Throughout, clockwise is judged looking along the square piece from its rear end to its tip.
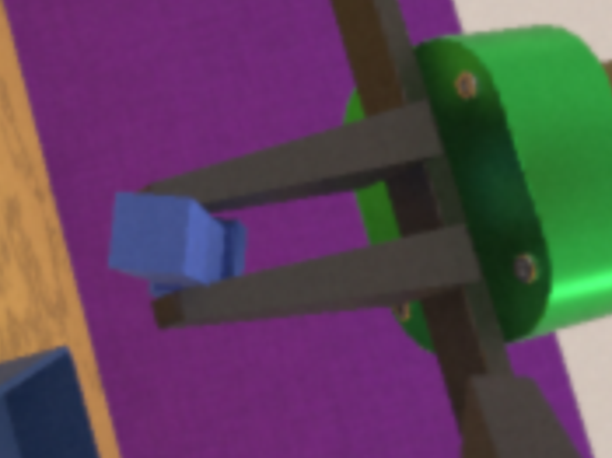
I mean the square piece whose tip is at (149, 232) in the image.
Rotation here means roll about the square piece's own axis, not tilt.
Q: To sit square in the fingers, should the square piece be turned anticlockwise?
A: No
